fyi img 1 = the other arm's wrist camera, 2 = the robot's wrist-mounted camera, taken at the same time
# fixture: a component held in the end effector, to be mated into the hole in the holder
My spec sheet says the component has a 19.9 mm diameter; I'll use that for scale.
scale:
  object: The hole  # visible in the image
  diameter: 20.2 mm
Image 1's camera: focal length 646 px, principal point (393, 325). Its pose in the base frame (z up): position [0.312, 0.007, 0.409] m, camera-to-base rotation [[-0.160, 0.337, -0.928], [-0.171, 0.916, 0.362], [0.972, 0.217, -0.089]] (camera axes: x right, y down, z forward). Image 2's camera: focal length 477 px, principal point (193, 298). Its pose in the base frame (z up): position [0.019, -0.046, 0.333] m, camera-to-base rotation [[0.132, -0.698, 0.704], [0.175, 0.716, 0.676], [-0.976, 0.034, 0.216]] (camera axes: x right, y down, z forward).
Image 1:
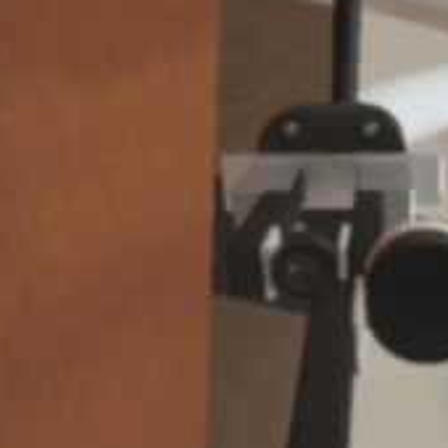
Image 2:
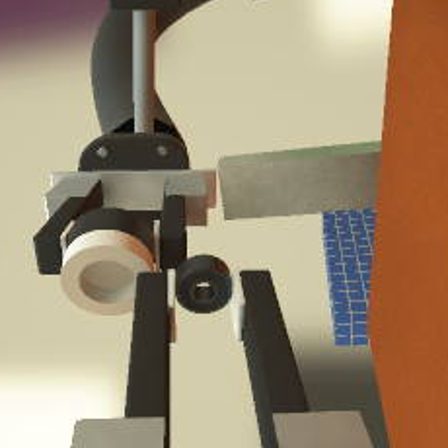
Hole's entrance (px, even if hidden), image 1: (422, 277)
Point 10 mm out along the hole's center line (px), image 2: (105, 302)
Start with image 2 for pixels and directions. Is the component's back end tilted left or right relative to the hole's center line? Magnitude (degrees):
Left, 1 degree
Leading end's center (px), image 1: (303, 273)
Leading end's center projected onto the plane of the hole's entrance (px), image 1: (303, 274)
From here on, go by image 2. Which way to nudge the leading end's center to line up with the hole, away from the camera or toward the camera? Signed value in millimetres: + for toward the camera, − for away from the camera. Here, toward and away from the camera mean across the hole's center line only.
-3.0
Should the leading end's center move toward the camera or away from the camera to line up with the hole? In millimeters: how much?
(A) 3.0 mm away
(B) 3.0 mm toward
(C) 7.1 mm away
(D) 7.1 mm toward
A
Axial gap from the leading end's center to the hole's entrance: 1.0 mm
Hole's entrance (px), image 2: (107, 282)
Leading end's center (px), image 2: (202, 278)
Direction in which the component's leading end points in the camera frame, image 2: [-0.04, -0.62, 0.78]
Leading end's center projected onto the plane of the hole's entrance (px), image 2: (202, 276)
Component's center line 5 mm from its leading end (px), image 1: (305, 266)
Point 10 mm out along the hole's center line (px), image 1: (420, 266)
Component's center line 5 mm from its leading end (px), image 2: (203, 286)
